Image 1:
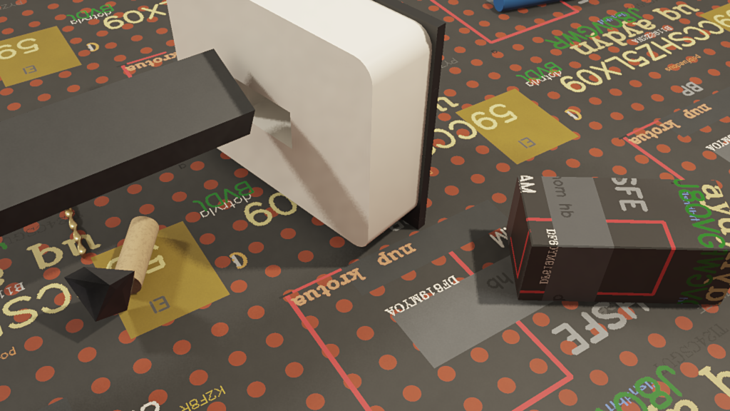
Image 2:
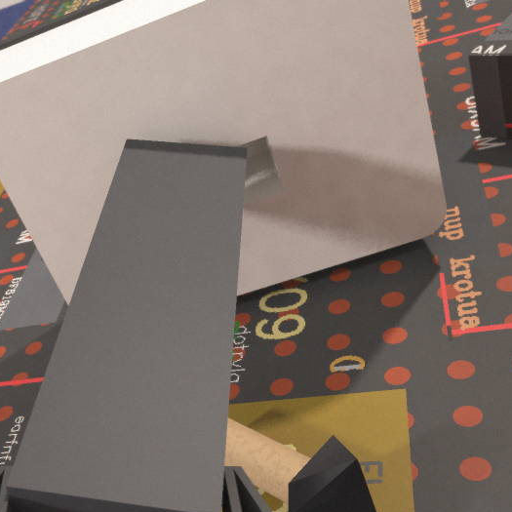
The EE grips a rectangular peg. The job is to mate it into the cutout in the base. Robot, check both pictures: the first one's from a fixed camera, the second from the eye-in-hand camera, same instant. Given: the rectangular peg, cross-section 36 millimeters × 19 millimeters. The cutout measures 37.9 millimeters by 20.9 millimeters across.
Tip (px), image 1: (232, 91)
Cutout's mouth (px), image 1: (263, 113)
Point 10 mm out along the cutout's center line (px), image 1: (246, 122)
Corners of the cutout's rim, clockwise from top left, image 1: (234, 77), (289, 112), (292, 149), (238, 114)
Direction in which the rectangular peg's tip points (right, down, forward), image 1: [0.80, -0.40, 0.45]
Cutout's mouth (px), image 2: (218, 183)
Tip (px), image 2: (184, 171)
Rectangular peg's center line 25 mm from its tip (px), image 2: (176, 215)
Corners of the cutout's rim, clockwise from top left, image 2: (152, 176), (266, 135), (284, 191), (174, 228)
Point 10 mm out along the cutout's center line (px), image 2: (222, 198)
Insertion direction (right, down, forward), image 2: [0.00, -0.55, 0.83]
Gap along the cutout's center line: 10.2 mm
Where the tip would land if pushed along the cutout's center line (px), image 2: (182, 156)
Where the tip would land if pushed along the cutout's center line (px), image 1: (249, 82)

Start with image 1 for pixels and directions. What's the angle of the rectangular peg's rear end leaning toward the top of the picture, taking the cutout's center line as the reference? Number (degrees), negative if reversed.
+7.2

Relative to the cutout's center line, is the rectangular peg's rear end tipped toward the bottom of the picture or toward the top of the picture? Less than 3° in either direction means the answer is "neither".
Up

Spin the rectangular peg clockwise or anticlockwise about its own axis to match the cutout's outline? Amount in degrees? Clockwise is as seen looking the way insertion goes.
Anticlockwise, 21.8°

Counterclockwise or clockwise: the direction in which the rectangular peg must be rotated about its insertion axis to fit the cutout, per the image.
counterclockwise

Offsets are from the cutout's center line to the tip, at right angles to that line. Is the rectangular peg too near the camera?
Yes

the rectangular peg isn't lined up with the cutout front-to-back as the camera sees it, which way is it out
forward, toward the camera

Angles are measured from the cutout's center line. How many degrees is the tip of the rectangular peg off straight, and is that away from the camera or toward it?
6.9°, toward the camera

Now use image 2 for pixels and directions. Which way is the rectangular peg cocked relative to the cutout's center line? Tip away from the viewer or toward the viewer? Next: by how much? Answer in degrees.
Toward, 0.7°
